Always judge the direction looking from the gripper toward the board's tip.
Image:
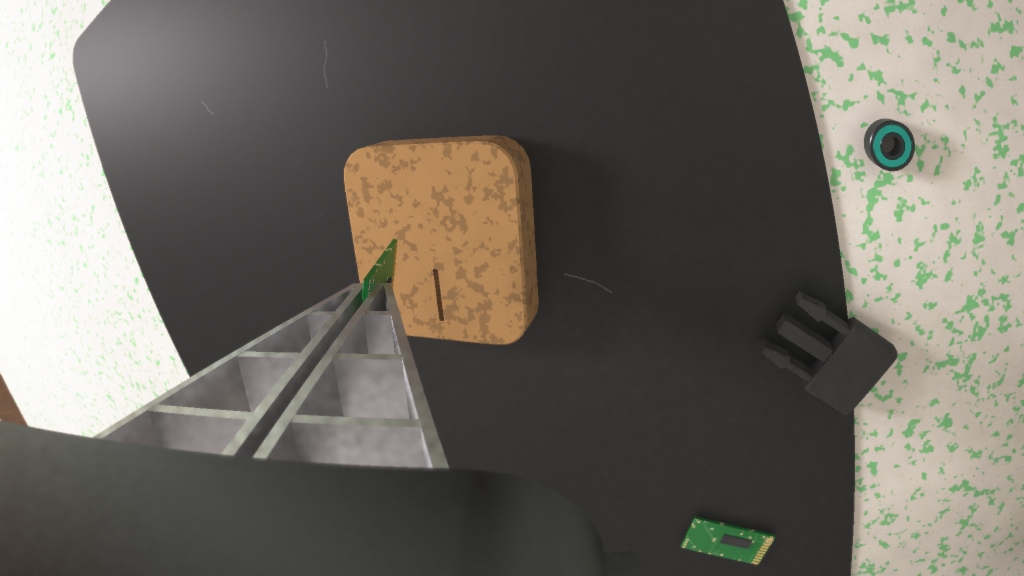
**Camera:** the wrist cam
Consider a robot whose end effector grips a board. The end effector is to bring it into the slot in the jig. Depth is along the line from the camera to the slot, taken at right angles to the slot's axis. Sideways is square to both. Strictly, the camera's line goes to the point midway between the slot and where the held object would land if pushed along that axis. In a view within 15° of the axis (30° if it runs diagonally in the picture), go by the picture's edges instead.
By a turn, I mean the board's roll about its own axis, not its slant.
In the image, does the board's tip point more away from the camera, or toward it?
away

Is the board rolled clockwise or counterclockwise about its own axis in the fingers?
clockwise

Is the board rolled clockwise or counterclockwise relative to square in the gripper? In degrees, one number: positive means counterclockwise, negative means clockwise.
-10.2
